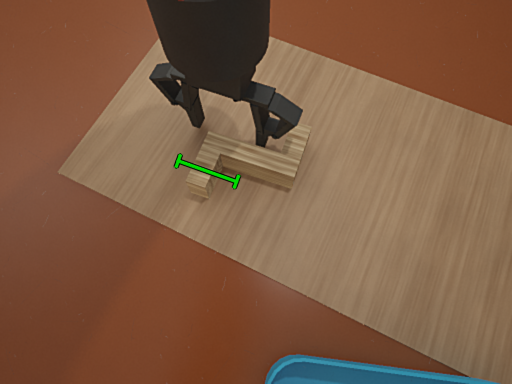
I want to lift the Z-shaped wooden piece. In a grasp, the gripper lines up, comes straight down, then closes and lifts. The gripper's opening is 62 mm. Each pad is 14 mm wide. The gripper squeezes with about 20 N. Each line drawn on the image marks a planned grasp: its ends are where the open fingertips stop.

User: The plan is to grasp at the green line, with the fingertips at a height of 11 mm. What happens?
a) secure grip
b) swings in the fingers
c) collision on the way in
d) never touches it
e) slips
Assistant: a
